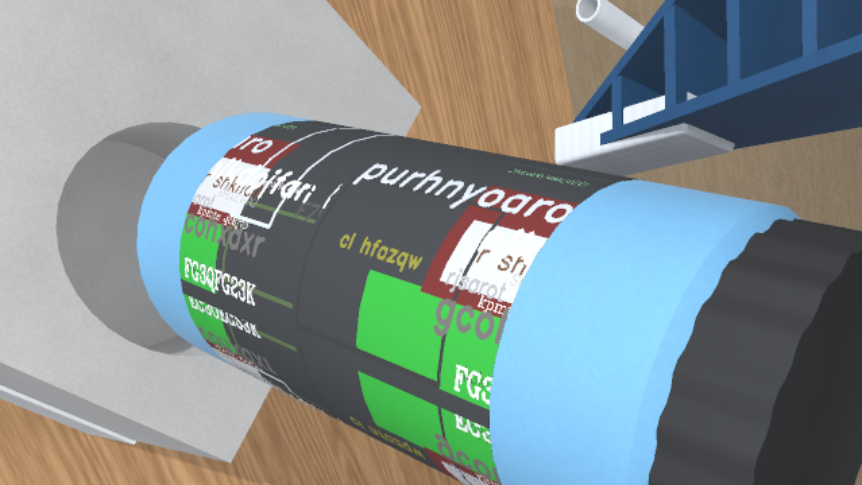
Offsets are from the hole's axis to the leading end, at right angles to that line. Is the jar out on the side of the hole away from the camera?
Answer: No
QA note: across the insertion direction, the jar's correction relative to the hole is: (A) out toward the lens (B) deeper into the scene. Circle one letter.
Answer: B
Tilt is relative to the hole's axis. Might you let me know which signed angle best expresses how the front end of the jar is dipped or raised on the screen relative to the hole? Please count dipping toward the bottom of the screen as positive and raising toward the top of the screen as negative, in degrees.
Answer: -12.9°
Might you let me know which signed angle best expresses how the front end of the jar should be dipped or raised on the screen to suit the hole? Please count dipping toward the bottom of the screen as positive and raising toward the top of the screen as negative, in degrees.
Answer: +12.9°
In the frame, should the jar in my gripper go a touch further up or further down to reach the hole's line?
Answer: up
